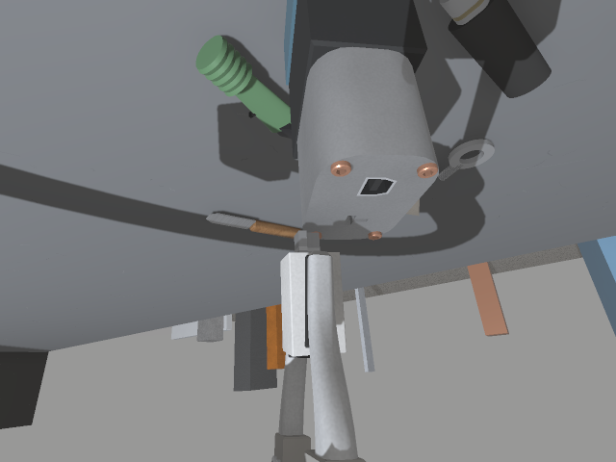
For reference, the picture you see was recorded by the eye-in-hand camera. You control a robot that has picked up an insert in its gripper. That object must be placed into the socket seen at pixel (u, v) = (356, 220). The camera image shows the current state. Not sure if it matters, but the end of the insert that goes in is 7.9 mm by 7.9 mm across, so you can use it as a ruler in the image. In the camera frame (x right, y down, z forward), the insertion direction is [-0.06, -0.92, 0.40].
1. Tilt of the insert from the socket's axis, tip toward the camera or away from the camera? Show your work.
If it were straight, the insert would be seen about 67° from end-on
It's seen about 77° from end-on
Its rear end leans 77 - 67 = 10° away from the camera, so its tip points toward the camera
Answer: toward
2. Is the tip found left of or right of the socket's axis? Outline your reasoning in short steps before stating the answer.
Tip at [307, 233], socket at [356, 220]
Gap along the axis ≈ 3.6 mm
Pushed straight in, it lands at [306, 223]
Its miss has a component of 49.9 px left
Scale that way ≈ 2.83 px/mm
Offset = 49.9 / 2.83 = 17.6 mm
Answer: left
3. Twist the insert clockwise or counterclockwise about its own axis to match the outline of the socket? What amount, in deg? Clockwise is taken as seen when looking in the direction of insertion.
counterclockwise, 5 degrees
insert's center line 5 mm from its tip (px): [307, 247]
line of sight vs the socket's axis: 66 degrees
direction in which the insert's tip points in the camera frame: [-0.05, -0.97, 0.24]
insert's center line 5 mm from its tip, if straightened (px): [308, 246]
